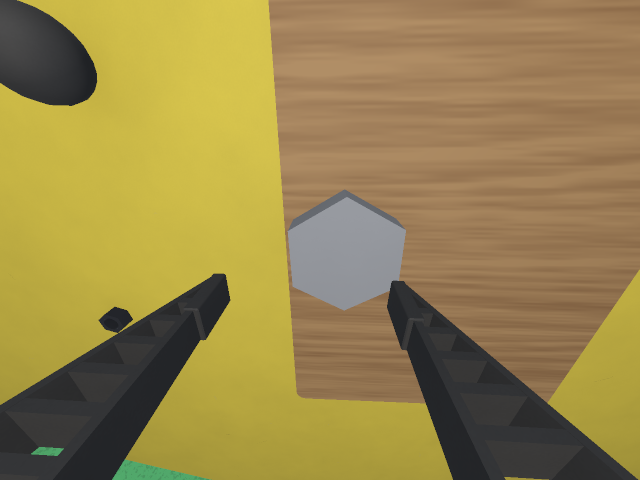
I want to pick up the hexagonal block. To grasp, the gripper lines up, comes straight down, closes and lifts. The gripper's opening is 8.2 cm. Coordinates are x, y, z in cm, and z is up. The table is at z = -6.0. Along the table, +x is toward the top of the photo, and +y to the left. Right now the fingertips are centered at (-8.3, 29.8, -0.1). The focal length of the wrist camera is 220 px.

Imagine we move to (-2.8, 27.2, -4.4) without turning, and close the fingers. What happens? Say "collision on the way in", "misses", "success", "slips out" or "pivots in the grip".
misses

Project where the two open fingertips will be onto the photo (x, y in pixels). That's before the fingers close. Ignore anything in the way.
(286, 166) and (427, 170)

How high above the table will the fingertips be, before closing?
1.6 cm
